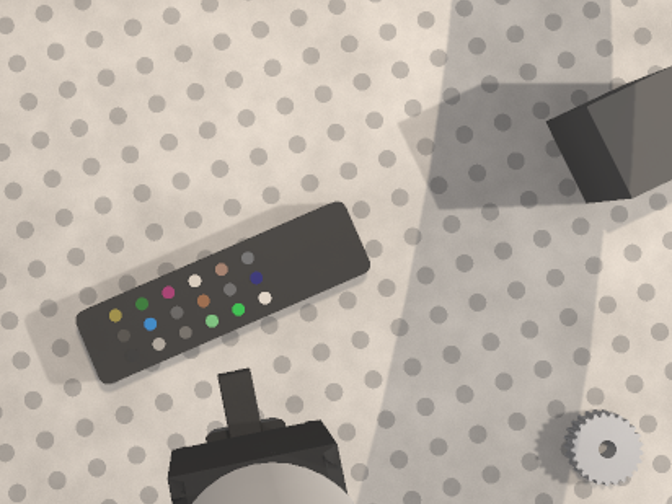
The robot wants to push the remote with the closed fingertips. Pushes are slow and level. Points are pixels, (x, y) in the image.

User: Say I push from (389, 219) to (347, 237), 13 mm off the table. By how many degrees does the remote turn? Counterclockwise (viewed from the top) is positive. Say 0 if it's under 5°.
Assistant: 0
